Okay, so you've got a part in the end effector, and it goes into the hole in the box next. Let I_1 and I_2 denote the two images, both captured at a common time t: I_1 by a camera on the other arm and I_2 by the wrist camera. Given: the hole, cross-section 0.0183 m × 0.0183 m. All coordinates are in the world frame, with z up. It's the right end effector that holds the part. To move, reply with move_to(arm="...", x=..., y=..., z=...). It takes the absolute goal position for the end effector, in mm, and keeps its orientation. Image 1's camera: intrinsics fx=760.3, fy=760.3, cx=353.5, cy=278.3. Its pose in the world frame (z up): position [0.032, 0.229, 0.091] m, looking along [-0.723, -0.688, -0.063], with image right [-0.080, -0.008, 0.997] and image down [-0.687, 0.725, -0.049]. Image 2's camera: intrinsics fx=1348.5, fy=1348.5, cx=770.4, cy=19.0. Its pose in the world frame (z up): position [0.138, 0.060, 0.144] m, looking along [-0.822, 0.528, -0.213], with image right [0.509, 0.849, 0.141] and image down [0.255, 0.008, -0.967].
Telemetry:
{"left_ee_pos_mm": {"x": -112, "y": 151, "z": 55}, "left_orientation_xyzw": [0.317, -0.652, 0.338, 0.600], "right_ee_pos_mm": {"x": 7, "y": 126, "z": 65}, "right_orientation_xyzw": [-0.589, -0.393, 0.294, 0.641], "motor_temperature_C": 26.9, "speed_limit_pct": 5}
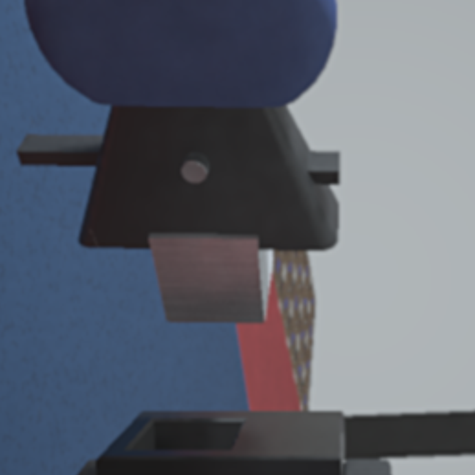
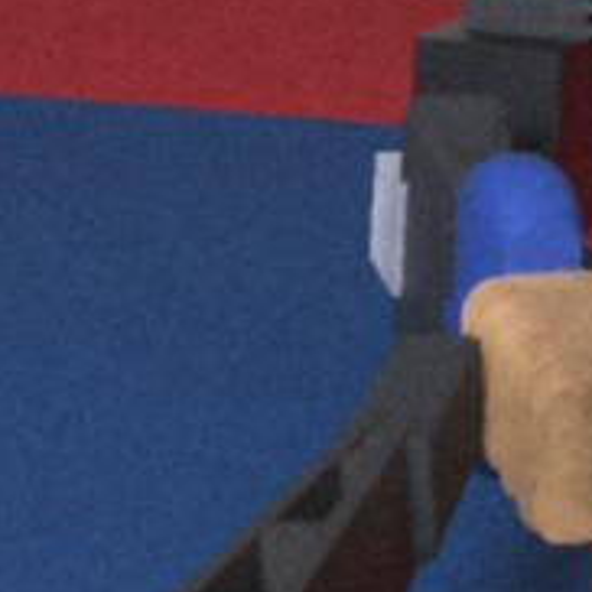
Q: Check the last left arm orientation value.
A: [0.317, -0.652, 0.338, 0.600]

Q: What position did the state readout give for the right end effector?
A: {"x": 7, "y": 126, "z": 65}

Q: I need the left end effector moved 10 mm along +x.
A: move_to(arm="left", x=-102, y=151, z=55)

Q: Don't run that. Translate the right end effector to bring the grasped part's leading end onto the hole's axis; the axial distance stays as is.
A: move_to(arm="right", x=8, y=126, z=58)
